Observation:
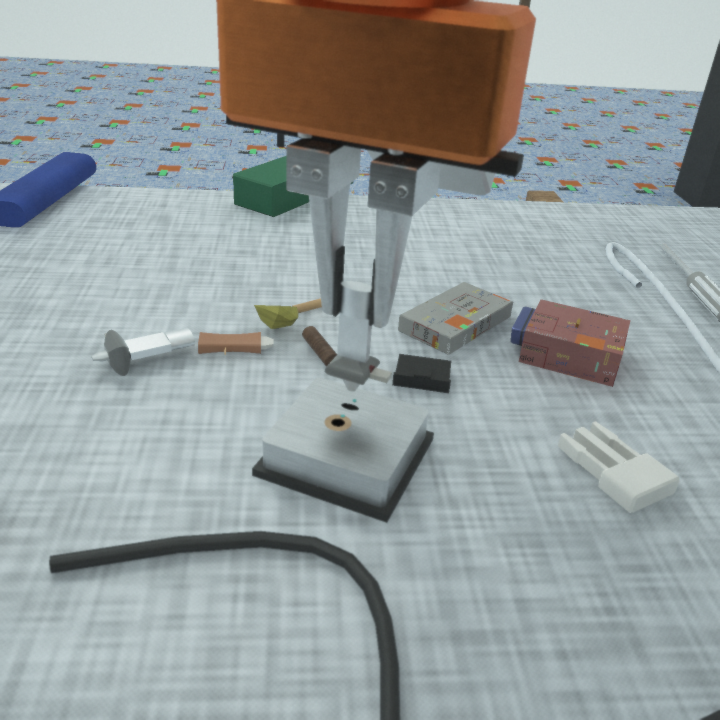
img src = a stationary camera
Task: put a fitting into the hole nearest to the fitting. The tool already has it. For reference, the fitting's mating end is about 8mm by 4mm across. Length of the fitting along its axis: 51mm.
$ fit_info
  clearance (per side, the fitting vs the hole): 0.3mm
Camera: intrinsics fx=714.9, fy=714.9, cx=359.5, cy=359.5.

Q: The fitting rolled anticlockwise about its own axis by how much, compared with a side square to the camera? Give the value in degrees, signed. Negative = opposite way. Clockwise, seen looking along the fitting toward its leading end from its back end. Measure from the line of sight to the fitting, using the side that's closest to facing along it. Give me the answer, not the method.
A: -21
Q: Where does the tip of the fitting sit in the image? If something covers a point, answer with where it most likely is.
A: (351, 390)
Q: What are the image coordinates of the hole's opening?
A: (350, 406)
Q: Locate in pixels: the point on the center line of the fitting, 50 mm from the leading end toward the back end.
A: (357, 289)
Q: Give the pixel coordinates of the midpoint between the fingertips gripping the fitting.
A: (354, 318)
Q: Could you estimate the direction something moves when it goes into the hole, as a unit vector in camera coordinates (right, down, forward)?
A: [-0.06, 0.84, 0.53]
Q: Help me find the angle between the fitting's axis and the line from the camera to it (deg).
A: 55°
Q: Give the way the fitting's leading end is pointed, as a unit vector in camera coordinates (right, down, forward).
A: [-0.06, 0.84, 0.53]
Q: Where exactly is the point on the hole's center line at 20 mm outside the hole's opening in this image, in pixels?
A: (352, 369)
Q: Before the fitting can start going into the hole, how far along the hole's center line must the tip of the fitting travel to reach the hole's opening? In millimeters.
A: 9.3 mm
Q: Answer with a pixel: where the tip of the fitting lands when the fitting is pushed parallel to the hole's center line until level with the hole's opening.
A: (350, 406)
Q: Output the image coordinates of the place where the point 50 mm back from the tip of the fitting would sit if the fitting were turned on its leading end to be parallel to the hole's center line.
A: (357, 289)
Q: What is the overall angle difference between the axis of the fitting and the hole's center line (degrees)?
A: 0°
